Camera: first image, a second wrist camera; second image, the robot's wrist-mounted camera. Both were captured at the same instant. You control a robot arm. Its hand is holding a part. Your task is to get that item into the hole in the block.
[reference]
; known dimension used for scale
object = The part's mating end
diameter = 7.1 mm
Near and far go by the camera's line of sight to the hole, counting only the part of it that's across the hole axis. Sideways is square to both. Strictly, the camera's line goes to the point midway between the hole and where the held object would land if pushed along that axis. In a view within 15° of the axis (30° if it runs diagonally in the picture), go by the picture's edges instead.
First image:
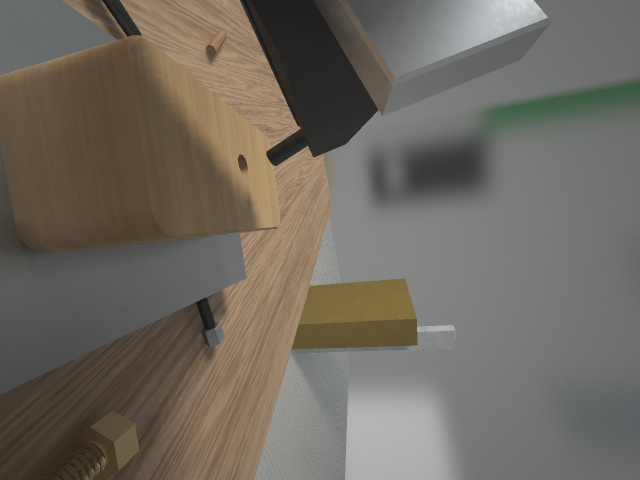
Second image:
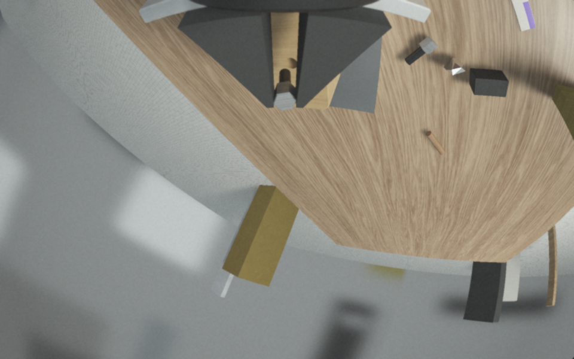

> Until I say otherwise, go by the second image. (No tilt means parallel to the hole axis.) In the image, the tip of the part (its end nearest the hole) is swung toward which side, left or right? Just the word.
left
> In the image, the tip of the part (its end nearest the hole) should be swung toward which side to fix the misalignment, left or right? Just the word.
right
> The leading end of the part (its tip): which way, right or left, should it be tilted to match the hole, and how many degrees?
Right, 15°
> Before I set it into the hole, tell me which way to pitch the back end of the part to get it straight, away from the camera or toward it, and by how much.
Away from the camera by 16°
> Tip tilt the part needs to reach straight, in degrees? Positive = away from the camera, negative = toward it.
-16°
